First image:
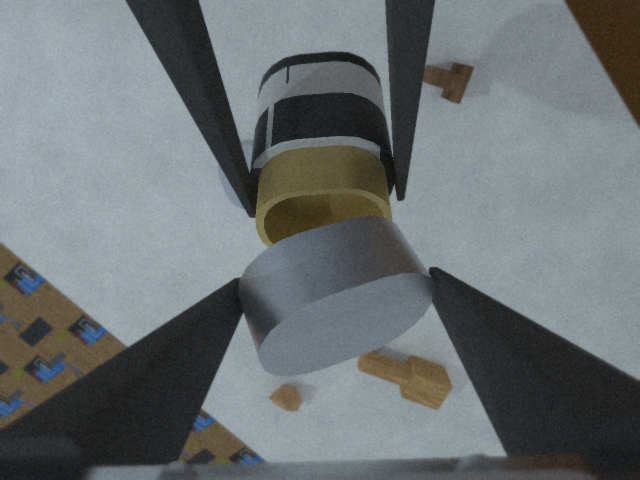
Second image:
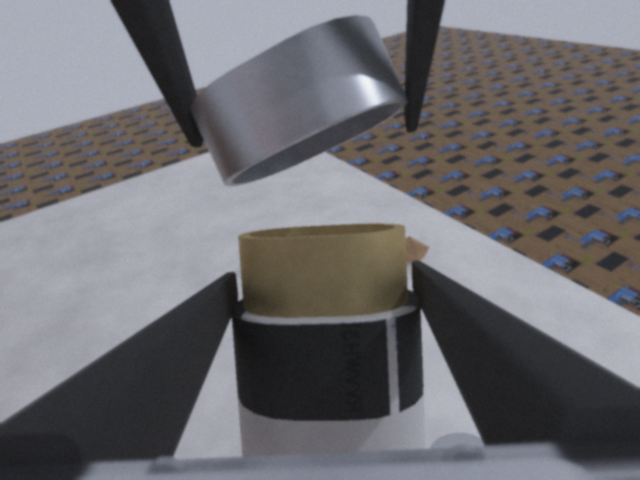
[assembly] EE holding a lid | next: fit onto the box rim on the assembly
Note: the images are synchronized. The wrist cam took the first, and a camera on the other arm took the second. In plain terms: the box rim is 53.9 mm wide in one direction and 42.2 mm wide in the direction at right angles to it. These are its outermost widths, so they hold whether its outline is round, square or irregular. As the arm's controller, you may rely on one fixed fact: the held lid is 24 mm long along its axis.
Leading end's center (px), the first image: [322, 270]
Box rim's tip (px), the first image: [323, 226]
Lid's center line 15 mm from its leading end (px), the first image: [339, 305]
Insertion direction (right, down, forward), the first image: [-0.01, -0.79, 0.62]
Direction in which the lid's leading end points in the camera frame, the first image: [-0.36, -0.72, 0.59]
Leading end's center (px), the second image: [315, 146]
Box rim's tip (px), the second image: [321, 230]
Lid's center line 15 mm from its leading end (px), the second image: [295, 100]
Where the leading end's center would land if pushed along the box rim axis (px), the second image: [320, 232]
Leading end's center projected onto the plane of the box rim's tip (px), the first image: [321, 213]
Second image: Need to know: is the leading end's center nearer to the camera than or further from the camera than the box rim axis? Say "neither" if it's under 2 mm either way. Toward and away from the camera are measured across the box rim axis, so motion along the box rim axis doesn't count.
Nearer
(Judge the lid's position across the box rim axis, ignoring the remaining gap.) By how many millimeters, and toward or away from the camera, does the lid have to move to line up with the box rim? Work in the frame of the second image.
8 mm away from the camera.
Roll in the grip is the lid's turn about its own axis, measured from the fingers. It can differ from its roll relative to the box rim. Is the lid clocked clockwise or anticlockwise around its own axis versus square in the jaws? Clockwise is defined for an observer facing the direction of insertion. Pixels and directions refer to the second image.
Clockwise
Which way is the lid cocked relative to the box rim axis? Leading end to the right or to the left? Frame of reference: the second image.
Right
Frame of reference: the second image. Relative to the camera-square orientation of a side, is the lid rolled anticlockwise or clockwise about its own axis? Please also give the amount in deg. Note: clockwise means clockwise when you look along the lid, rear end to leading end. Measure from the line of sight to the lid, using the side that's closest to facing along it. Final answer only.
9.5° clockwise
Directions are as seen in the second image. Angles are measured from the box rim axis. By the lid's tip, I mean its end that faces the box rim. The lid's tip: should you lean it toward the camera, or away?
away
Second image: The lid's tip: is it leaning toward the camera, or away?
toward
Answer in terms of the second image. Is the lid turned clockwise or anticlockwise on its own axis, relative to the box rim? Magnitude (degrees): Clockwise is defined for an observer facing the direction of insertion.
6.6° clockwise
